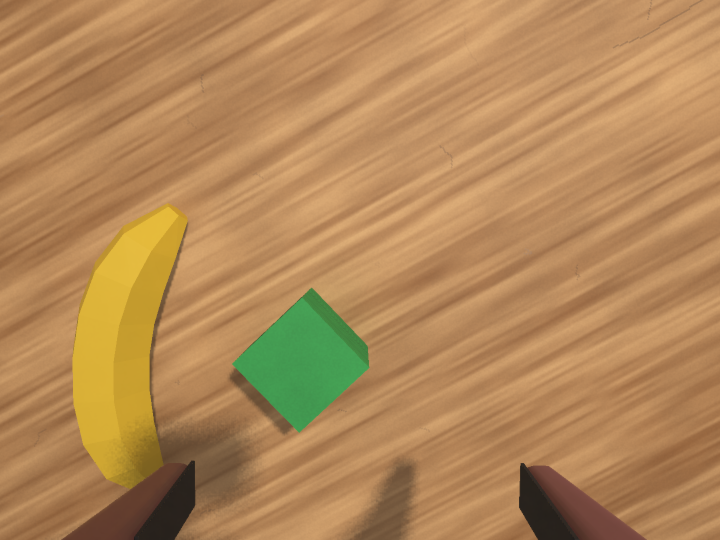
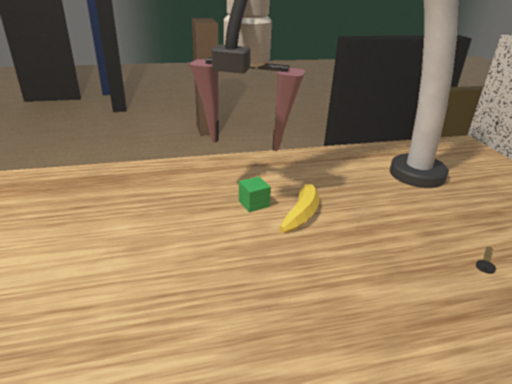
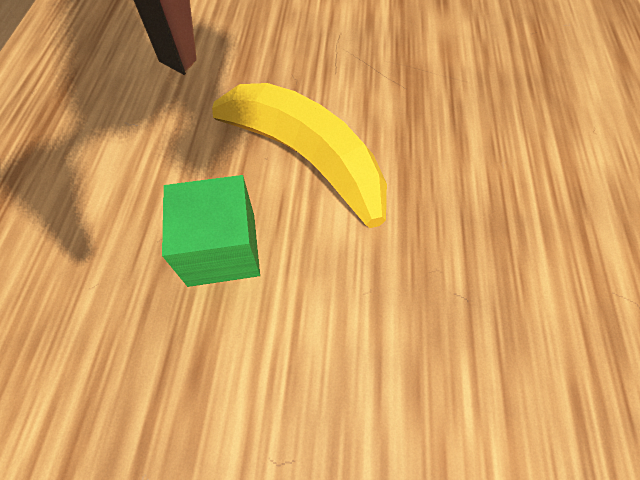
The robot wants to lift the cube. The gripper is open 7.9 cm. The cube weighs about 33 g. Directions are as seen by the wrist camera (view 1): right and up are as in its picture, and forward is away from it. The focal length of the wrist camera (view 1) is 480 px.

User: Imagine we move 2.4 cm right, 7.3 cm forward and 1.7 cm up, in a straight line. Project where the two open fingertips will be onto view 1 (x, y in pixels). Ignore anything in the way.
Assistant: (319, 358) and (519, 359)

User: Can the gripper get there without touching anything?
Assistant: No
